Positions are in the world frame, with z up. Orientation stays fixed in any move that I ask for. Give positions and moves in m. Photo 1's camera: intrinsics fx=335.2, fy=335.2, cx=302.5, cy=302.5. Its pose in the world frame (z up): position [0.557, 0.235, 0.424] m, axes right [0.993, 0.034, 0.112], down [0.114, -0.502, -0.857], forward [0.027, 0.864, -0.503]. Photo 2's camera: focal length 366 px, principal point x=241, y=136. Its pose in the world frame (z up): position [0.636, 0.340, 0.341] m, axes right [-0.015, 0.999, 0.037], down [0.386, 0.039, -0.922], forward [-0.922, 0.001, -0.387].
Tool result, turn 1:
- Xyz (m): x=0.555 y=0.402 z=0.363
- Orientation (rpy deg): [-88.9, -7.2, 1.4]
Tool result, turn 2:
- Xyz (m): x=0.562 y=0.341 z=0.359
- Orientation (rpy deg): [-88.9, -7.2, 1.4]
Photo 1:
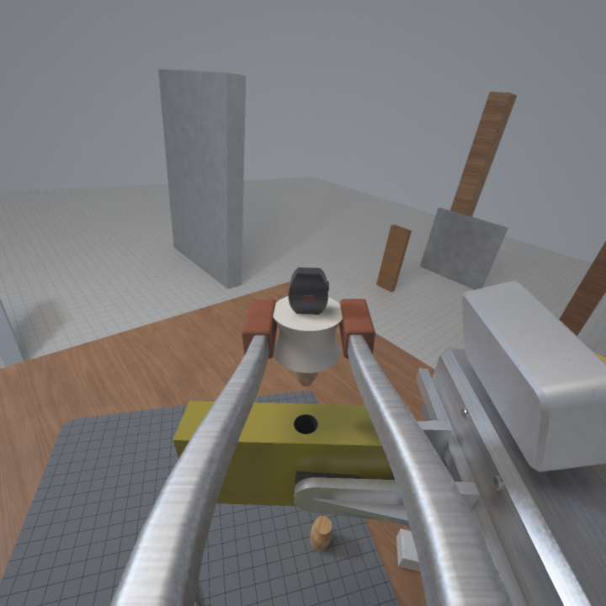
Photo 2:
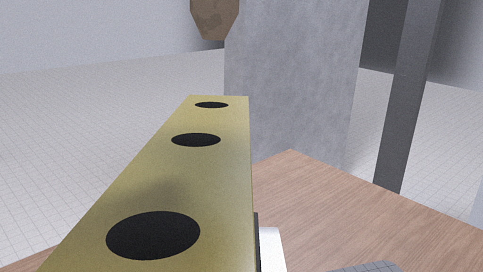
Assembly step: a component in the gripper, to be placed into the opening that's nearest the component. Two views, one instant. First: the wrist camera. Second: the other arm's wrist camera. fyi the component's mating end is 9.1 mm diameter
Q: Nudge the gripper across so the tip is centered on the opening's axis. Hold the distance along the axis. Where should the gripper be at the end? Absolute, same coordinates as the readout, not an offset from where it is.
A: x=0.562 y=0.338 z=0.359

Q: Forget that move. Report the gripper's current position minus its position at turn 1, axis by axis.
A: x=0.007 y=-0.061 z=-0.004

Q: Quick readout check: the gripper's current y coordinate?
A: 0.341
